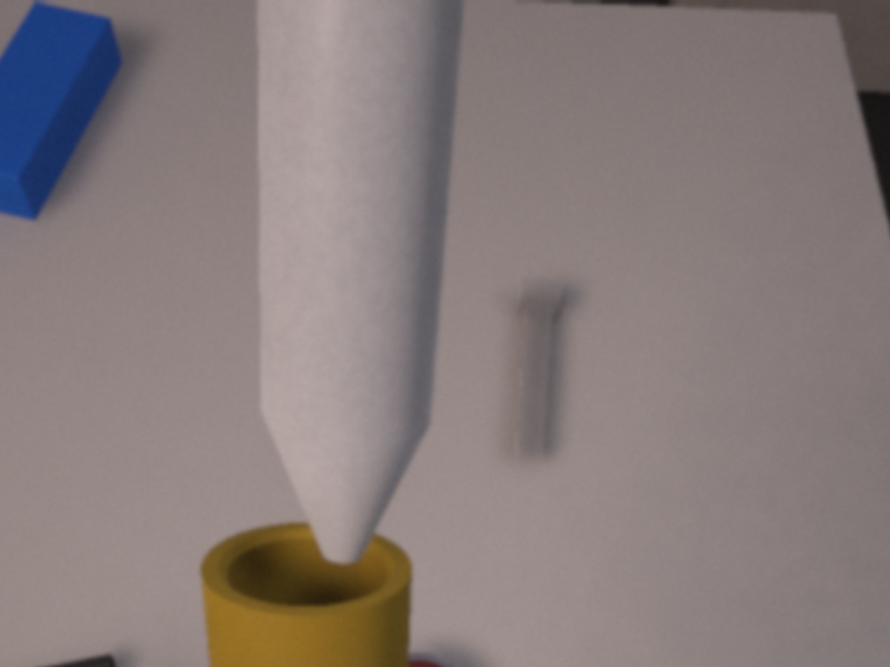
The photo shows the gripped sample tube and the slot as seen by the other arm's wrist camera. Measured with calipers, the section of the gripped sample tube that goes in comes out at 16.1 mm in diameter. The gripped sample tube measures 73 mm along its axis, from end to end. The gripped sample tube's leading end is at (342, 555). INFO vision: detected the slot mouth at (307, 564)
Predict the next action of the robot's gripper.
Tilt the gripped sample tube's tail end 2° left and 3° towards the camera, pivoting on its tip. Move the gripped sample tube 3.6 mm left and 2.9 mm away from the camera. Then slide it straight in.
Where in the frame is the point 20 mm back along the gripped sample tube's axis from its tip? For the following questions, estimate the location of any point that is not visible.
(349, 353)
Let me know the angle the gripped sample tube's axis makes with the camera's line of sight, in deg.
67
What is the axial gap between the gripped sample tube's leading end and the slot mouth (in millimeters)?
2.5
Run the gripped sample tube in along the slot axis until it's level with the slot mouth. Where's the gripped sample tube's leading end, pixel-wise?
(342, 577)
